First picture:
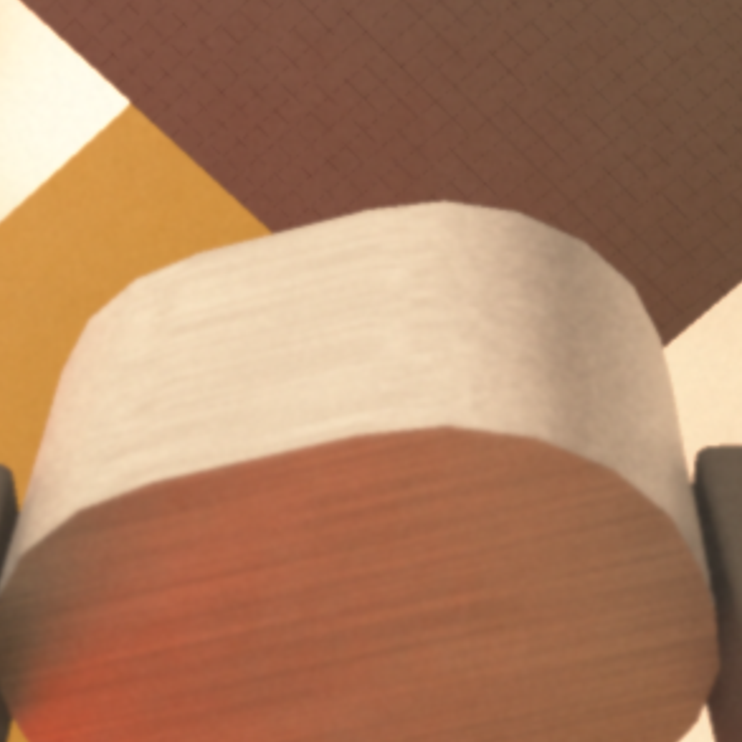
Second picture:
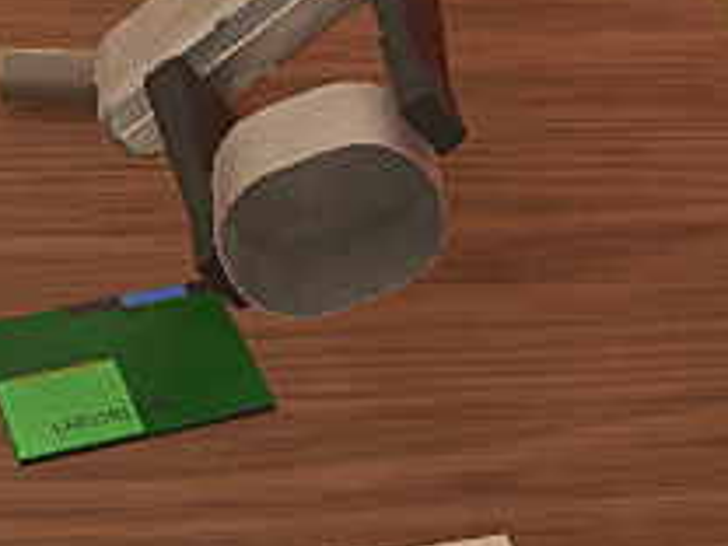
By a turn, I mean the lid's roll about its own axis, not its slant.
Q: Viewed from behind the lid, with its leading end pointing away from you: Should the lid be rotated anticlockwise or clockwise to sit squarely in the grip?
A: Clockwise

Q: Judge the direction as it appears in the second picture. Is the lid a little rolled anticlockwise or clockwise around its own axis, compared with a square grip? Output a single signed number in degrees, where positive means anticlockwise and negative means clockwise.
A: -17
